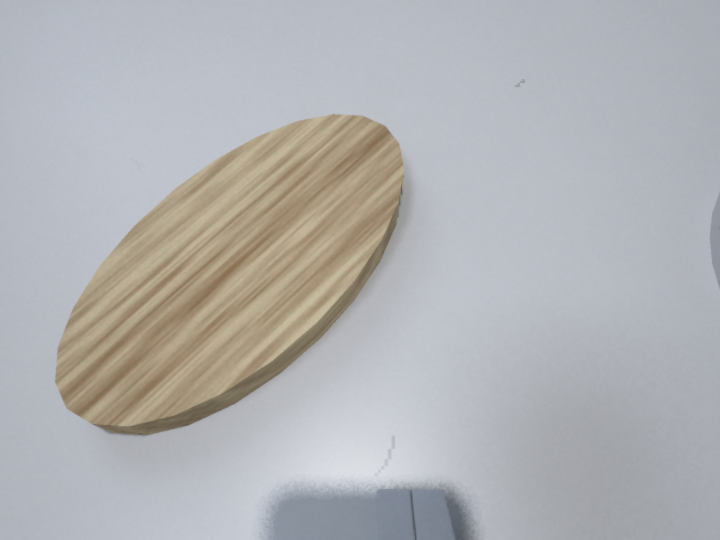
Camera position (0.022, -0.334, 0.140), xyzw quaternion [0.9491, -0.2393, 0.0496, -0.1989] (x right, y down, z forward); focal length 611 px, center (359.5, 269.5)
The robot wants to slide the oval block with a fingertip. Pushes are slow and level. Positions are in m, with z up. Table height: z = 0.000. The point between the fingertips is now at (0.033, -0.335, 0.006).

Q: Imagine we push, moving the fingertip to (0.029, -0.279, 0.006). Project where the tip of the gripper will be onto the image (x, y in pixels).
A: (272, 297)

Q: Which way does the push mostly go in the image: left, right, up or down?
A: up

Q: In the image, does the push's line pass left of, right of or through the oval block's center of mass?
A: Through it

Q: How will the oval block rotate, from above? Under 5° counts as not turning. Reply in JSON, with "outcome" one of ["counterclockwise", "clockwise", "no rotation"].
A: {"outcome": "no rotation"}
